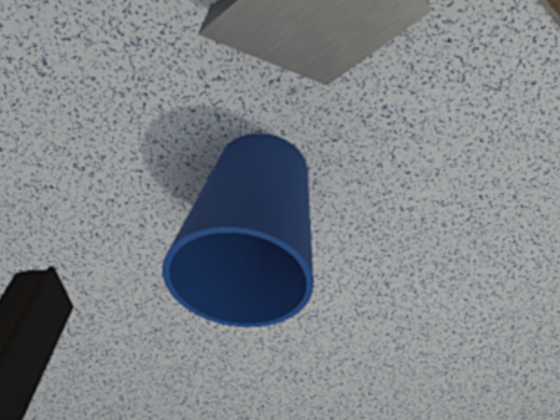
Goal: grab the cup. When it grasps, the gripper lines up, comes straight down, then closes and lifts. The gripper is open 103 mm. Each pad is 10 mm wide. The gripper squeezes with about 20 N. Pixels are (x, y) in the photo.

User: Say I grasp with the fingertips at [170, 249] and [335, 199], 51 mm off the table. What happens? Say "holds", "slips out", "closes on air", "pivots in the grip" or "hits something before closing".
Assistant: holds
